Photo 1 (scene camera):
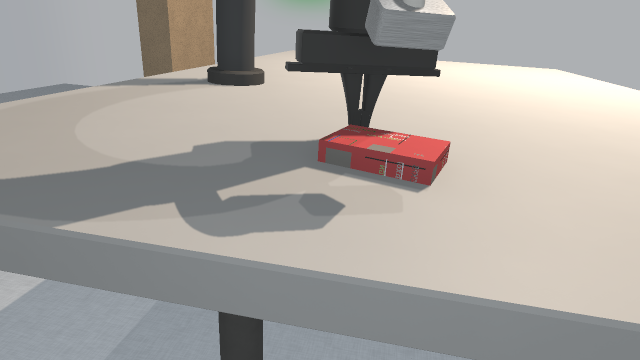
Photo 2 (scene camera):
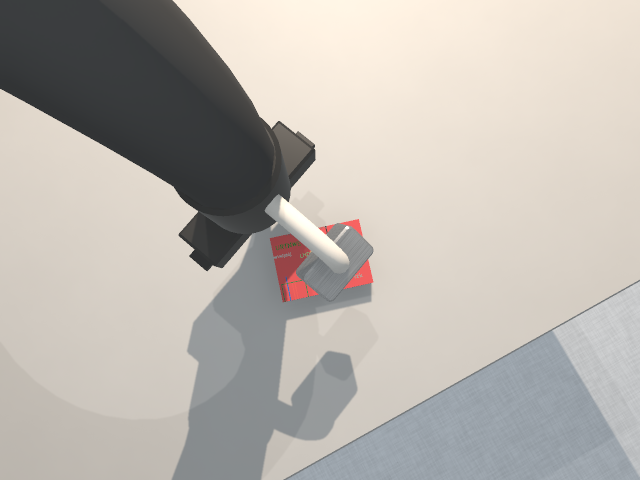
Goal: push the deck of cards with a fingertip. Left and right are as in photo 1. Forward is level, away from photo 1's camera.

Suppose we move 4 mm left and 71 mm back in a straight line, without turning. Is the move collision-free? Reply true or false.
false
